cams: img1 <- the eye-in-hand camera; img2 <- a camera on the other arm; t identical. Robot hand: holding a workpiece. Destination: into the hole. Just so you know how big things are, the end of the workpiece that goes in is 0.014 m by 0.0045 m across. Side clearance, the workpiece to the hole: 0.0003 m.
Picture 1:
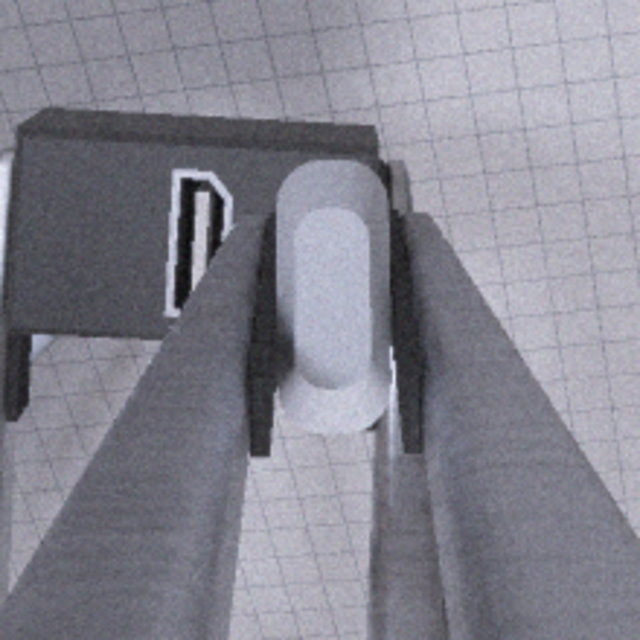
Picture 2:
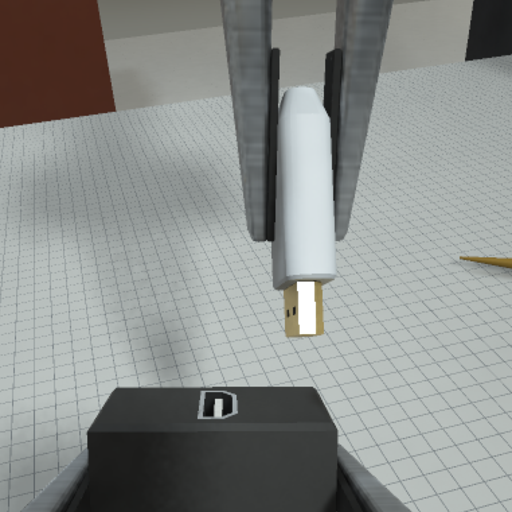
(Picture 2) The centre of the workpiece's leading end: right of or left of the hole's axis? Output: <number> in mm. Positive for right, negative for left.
15.2
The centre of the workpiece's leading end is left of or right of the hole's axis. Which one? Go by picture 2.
Right
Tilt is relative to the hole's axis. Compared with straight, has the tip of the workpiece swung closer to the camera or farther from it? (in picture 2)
closer
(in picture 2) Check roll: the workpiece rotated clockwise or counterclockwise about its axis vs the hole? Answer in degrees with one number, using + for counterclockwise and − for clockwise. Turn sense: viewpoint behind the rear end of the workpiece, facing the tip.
4
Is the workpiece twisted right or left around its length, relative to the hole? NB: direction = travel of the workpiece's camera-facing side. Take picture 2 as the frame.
Right
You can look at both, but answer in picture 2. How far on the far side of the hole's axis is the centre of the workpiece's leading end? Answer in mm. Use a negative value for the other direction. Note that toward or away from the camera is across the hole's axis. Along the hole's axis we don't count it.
1.0
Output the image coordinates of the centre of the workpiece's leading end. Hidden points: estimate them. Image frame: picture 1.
(337, 279)
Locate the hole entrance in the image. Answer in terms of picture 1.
(199, 244)
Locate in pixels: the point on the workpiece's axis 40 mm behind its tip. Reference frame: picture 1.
(332, 296)
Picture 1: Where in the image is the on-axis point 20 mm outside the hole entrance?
(179, 294)
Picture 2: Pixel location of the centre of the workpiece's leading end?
(304, 336)
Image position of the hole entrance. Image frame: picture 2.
(218, 403)
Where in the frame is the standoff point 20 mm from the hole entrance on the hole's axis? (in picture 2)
(217, 291)
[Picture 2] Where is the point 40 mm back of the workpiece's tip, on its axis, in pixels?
(295, 110)
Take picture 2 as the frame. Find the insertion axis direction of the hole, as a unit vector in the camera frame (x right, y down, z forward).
[0.00, 0.98, 0.18]
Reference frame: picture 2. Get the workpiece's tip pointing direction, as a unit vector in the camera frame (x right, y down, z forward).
[0.03, 1.00, -0.04]
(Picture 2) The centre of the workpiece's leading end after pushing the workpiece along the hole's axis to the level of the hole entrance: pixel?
(303, 403)
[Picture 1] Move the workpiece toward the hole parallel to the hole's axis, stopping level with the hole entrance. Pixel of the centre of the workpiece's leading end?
(337, 250)
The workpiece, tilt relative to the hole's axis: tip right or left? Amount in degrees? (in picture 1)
Right, 1°
